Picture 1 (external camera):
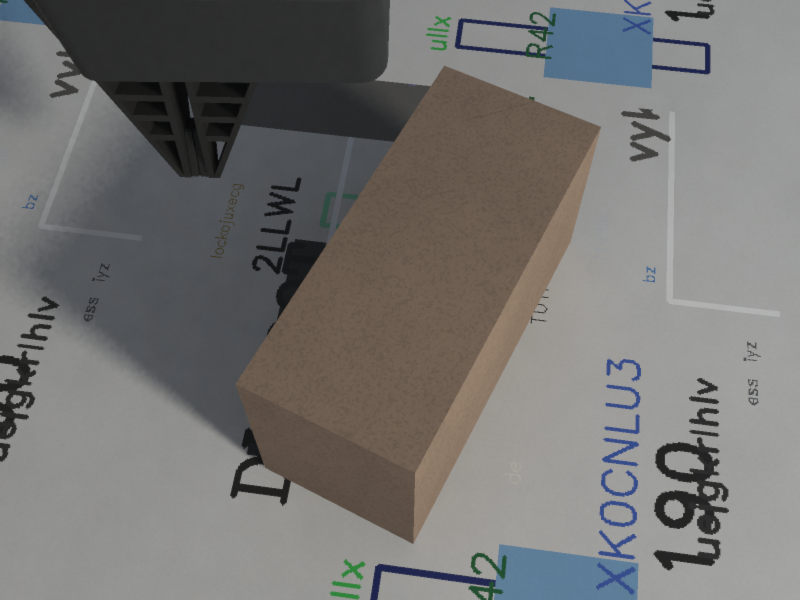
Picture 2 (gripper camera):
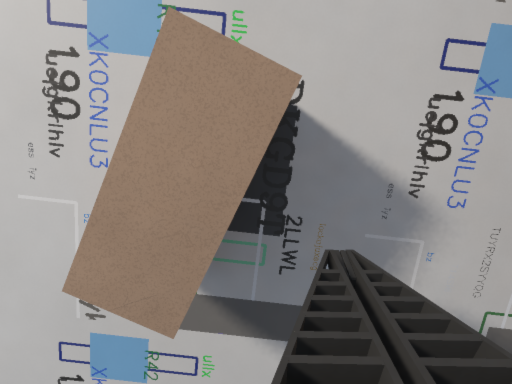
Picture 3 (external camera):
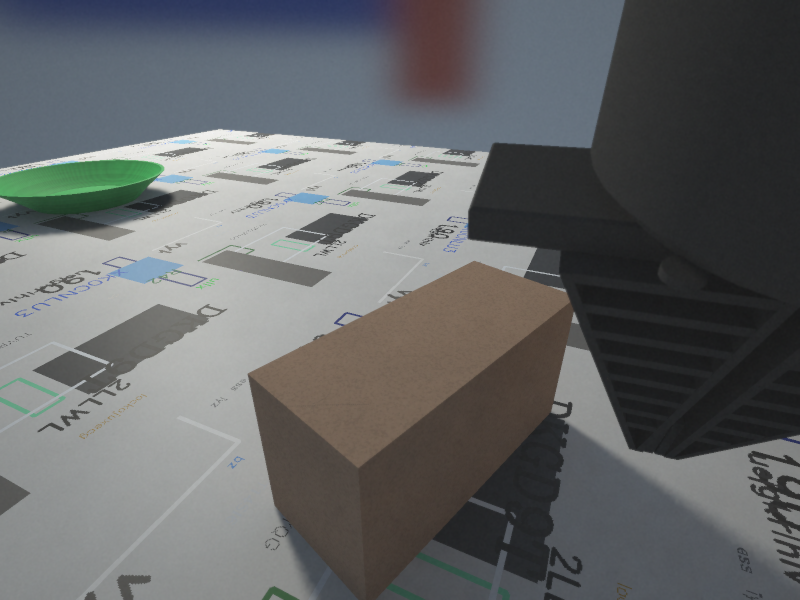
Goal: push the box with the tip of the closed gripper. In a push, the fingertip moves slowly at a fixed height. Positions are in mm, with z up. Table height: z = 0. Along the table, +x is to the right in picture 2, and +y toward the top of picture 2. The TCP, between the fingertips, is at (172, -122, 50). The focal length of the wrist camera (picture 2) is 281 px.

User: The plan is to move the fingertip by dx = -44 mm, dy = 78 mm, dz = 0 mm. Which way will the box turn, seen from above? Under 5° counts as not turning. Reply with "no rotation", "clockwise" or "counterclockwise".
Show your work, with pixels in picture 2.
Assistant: The push goes from (338, 255) to (214, 23).
In picture 2, it goes mostly up.
The center of mass is at (191, 180). Projected to the push's height, it's at (176, 189).
The push's line passes right of the center of mass.
Pushing up, right of the center of mass, turns it counterclockwise.
Answer: counterclockwise

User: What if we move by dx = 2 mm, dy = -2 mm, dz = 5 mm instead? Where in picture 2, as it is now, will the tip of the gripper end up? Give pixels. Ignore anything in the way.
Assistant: (348, 267)

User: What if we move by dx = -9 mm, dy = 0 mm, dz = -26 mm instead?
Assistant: (303, 231)
